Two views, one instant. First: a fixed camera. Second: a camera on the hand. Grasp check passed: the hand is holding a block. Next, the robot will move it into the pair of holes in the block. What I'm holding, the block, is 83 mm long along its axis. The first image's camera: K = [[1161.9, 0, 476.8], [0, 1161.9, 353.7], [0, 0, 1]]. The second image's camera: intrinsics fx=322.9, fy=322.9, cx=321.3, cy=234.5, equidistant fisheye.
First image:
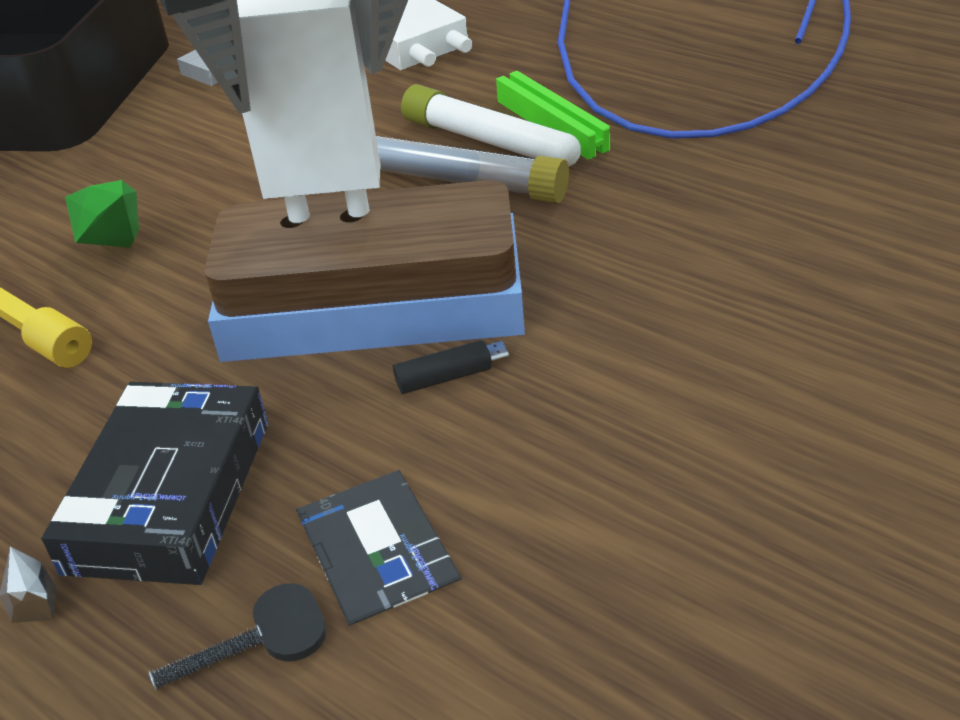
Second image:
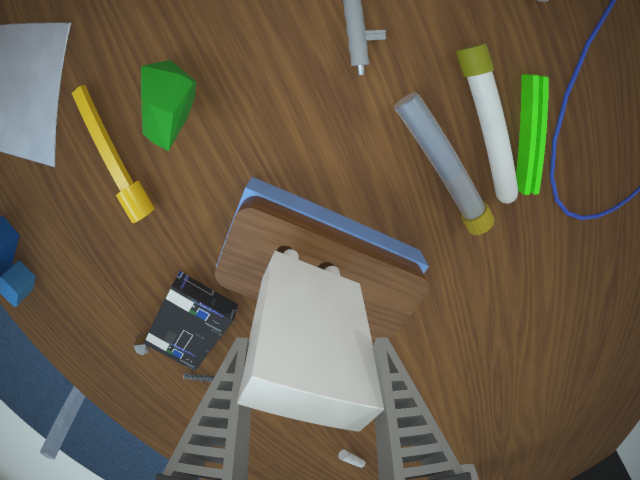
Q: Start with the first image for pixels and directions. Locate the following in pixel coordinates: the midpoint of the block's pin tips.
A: (329, 215)

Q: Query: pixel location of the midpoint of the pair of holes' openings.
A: (321, 218)

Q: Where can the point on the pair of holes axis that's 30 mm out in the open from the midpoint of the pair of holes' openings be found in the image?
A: (307, 148)

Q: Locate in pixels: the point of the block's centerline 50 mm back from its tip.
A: (305, 94)

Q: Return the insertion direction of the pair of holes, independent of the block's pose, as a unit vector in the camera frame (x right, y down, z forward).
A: [0.09, 0.76, 0.64]

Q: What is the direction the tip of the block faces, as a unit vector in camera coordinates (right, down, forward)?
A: [0.09, 0.76, 0.64]

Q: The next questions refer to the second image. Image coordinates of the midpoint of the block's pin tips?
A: (311, 264)

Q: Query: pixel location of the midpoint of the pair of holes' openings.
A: (305, 261)

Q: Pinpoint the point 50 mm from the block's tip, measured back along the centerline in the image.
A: (311, 334)

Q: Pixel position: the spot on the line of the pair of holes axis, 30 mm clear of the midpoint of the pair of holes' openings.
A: (304, 298)

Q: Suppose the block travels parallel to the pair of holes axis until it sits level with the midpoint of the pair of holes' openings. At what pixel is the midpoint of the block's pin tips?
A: (311, 263)

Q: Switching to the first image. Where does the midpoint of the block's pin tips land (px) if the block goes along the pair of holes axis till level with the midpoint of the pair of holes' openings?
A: (329, 217)

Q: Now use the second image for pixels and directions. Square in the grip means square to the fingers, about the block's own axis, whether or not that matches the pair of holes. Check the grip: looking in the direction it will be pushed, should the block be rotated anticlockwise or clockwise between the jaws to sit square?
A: It should be rotated anticlockwise between the jaws.

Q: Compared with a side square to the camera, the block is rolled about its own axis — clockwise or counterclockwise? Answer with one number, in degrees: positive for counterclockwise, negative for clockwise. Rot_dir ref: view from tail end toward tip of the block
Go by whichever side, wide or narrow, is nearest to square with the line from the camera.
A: -25

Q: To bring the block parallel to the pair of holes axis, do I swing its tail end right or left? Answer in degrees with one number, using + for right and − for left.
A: 0
